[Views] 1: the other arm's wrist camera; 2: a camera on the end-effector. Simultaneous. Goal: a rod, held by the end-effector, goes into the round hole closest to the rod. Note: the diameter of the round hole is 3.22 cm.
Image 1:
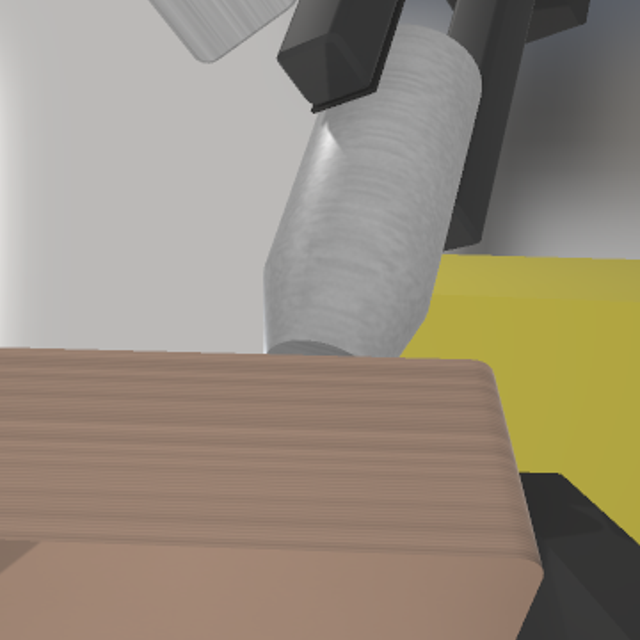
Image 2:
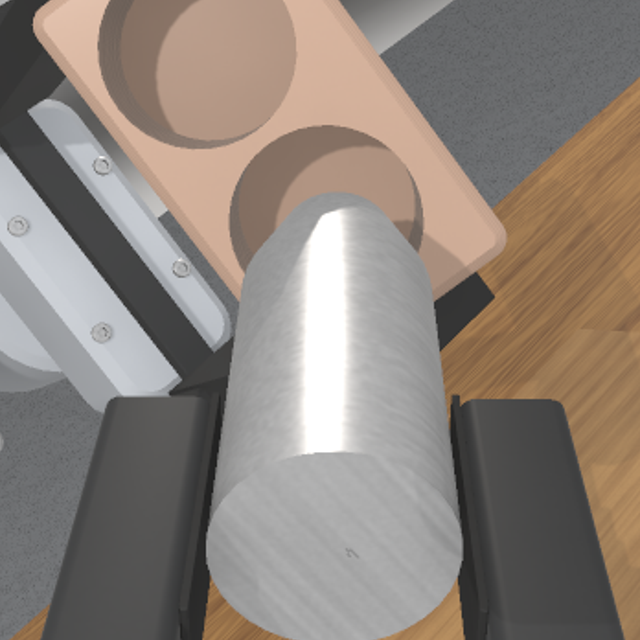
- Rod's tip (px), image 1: (319, 374)
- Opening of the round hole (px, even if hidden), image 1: (312, 443)
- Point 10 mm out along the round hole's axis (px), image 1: (309, 393)
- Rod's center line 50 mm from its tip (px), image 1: (387, 145)
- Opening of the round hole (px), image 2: (326, 222)
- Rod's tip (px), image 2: (337, 243)
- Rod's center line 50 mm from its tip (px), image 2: (335, 453)
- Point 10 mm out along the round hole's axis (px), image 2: (326, 231)
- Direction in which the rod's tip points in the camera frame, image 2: [-0.01, -0.47, 0.88]
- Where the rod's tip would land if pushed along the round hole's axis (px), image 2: (336, 229)
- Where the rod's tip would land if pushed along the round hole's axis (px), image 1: (325, 447)
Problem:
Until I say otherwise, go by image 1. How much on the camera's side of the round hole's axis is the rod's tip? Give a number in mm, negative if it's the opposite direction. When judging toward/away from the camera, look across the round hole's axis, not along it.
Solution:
-1.0
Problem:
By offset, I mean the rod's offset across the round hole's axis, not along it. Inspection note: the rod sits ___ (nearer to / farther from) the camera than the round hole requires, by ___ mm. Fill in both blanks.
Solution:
Farther from, 1.0 mm
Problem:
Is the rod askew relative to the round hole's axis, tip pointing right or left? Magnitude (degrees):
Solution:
Left, 18 degrees
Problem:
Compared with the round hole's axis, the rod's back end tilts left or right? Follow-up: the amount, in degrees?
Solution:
Right, 18 degrees
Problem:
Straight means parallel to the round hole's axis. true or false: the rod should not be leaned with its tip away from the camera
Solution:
true
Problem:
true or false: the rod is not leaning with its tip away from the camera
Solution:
false
